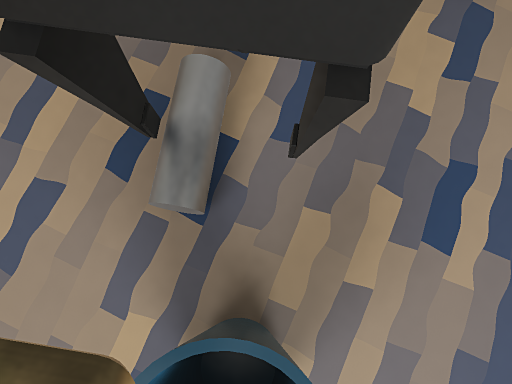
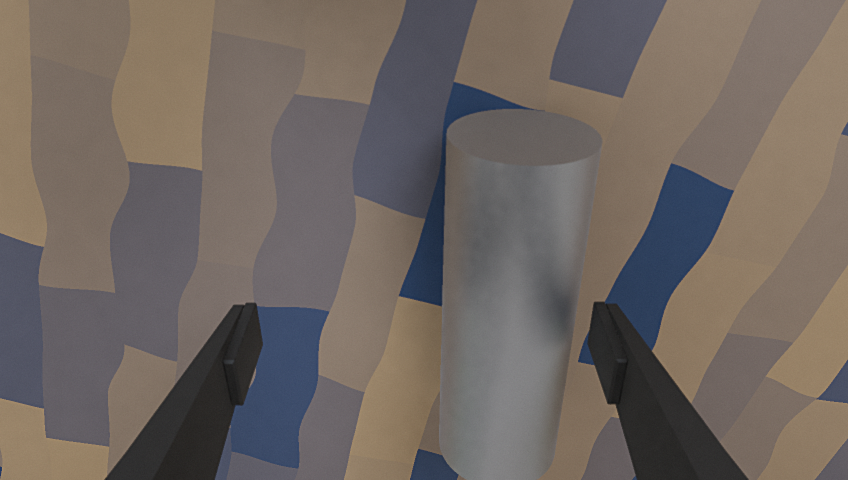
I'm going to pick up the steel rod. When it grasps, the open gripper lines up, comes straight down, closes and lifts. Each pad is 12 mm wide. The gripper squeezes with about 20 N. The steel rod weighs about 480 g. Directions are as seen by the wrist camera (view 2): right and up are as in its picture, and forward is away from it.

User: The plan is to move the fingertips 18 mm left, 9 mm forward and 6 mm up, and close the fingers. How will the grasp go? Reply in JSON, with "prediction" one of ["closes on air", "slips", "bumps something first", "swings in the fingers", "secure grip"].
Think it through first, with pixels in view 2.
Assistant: Open fingertips: [194, 294] and [504, 293]
Their height above the table: 10 mm
Way in: a finger hits the steel rod at [518, 326].
Answer: {"prediction": "bumps something first"}
